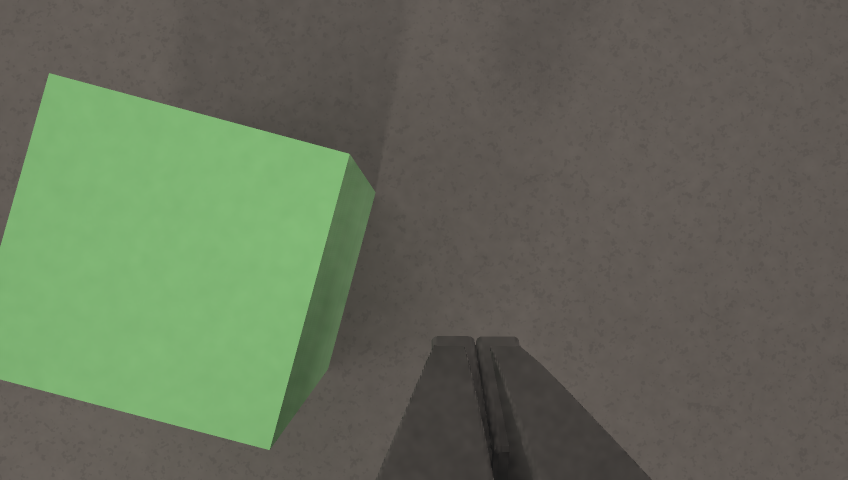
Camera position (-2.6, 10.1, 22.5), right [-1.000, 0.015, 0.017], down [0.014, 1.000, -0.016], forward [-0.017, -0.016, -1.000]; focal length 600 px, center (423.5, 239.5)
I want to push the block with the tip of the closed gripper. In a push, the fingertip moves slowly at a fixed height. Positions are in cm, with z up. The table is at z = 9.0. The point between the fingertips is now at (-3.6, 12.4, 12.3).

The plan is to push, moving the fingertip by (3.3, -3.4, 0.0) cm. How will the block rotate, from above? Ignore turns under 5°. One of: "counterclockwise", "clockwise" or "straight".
counterclockwise
